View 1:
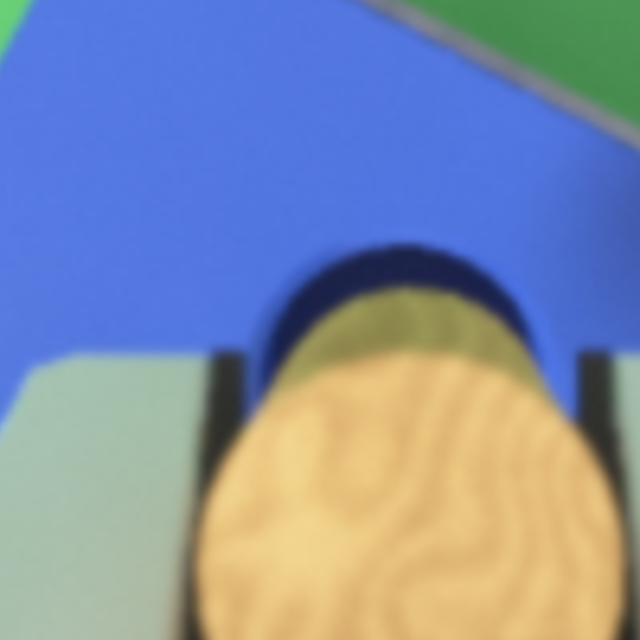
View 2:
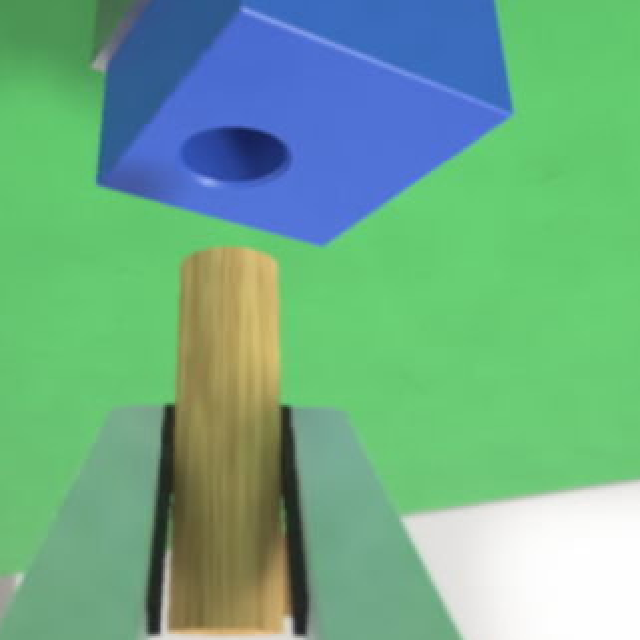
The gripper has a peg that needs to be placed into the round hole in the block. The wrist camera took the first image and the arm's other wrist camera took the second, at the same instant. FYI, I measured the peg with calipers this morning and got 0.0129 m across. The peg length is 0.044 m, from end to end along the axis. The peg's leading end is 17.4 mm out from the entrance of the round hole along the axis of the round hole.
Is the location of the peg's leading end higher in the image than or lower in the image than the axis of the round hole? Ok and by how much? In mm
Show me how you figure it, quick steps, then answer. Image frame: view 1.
Tip at (410, 431), round hole at (401, 390)
Gap along the axis ≈ 17.4 mm
Pushed straight in, it lands at (410, 399)
Its miss has a component of 8.8 px toward the bottom of the picture
Scale that way ≈ 19.54 px/mm
Offset = 8.8 / 19.54 = 0.5 mm
Answer: lower, 0.5 mm
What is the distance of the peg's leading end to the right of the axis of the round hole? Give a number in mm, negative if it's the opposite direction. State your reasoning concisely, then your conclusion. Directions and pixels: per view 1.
Tip at (410, 431), round hole at (401, 390)
Gap along the axis ≈ 17.4 mm
Pushed straight in, it lands at (410, 399)
Its miss has a component of 8.9 px right
Scale that way ≈ 19.21 px/mm
Offset = 8.9 / 19.21 = 0.5 mm
Answer: 0.5
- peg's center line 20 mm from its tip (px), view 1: (410, 480)
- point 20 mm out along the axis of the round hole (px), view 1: (400, 427)
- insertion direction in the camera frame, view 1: [-0.01, 0.12, 0.99]
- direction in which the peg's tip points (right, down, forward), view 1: [-0.01, 0.12, 0.99]
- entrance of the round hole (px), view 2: (233, 159)
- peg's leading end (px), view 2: (229, 268)
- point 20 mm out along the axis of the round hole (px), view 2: (232, 287)
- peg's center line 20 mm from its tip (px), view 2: (228, 416)
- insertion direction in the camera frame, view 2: [0.00, -0.89, 0.46]
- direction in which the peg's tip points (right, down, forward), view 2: [0.00, -0.89, 0.46]
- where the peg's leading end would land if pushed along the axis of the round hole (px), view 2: (230, 158)
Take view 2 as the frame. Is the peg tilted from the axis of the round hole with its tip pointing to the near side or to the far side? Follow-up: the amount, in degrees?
0°
